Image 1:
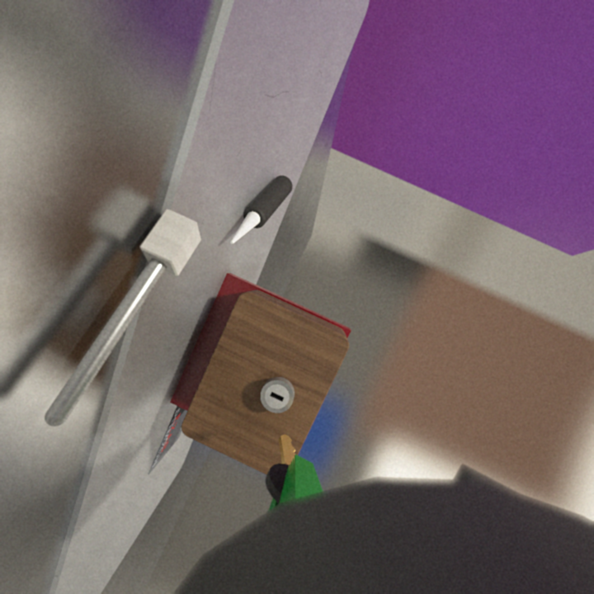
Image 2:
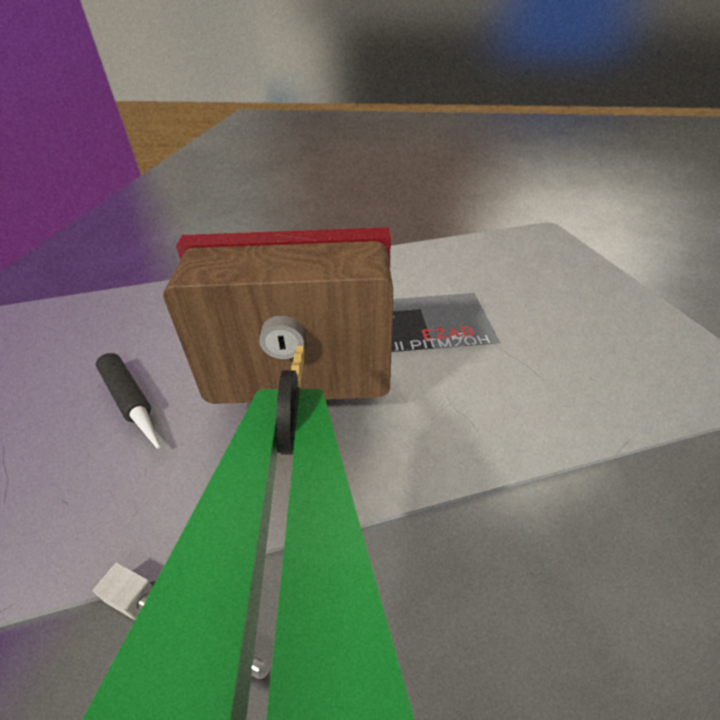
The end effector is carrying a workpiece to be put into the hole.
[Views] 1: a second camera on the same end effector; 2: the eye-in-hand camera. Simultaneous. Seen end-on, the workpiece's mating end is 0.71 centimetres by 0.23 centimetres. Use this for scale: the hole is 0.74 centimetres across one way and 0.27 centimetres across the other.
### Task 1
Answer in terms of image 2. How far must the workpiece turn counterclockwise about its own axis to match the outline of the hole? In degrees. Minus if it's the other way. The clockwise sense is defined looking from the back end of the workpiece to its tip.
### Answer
3
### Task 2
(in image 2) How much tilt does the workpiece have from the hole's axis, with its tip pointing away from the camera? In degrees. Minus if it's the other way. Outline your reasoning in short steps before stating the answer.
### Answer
If it were straight, the workpiece would be seen about 41° from end-on
It's seen about 29° from end-on
Its back end leans 41 - 29 = 12° towards the camera, so its tip points away from the camera
So: 12
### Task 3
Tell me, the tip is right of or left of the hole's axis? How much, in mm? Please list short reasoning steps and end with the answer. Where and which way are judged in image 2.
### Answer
Tip at (300, 347), hole at (281, 342)
Gap along the axis ≈ 17.3 mm
Pushed straight in, it lands at (303, 318)
Its miss has a component of 18.9 px right
Scale that way ≈ 2.57 px/mm
Offset = 18.9 / 2.57 = 7.4 mm
So: 7.4 mm right
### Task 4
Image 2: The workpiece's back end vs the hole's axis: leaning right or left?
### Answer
left
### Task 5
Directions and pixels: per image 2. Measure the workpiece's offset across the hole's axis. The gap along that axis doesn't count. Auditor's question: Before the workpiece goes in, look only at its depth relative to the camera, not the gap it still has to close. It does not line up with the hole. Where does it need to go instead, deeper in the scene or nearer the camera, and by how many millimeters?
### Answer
Deeper in the scene, 13.4 mm
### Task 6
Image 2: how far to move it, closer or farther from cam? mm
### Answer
farther, 13.4 mm
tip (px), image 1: (285, 437)
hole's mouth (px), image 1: (277, 396)
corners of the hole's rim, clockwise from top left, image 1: (271, 391), (284, 397), (282, 401), (269, 395)
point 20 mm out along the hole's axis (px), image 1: (272, 410)
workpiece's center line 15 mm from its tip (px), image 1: (288, 454)
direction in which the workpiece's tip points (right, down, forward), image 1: [-0.12, -0.14, 0.98]
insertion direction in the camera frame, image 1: [0.06, -0.06, 1.00]
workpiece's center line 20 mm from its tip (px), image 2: (295, 378)
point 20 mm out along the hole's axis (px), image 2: (276, 377)
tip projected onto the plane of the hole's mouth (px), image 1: (288, 422)
